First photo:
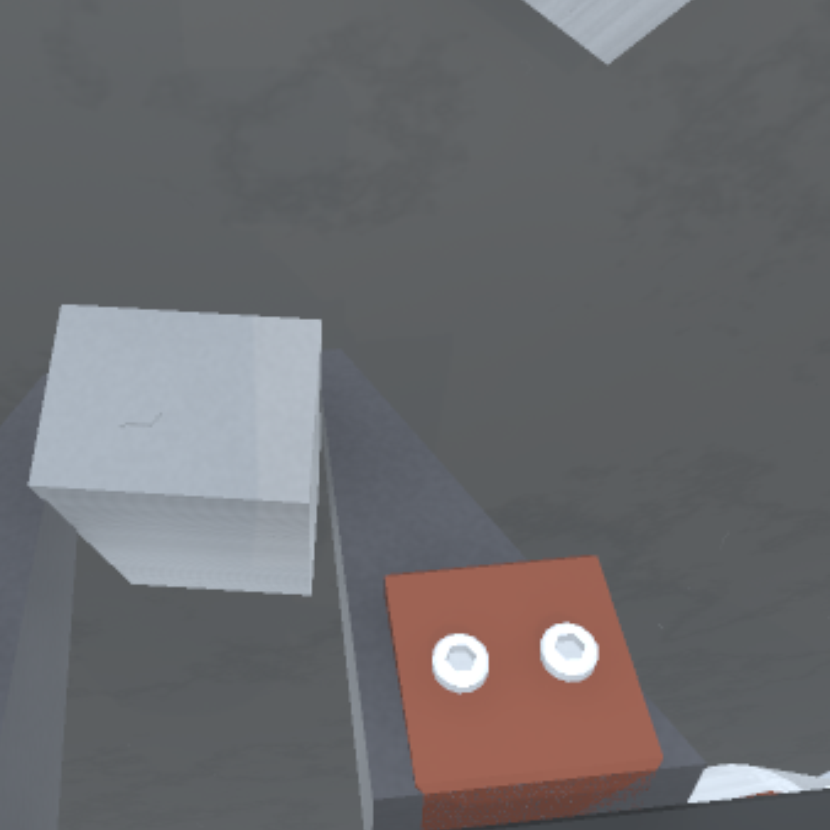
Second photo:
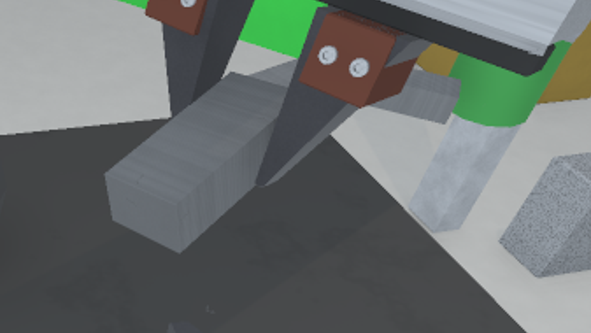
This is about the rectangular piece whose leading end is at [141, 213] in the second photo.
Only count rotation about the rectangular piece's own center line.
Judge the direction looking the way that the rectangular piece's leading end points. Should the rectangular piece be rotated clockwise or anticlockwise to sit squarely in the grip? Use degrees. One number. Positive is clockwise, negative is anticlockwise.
-9
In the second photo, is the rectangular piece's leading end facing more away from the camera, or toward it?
toward
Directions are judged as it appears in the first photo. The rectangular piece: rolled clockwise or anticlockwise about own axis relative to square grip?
clockwise
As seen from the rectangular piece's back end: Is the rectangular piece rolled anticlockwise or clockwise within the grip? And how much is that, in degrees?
clockwise, 9 degrees
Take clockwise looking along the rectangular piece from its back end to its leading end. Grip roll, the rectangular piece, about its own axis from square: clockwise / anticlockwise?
clockwise
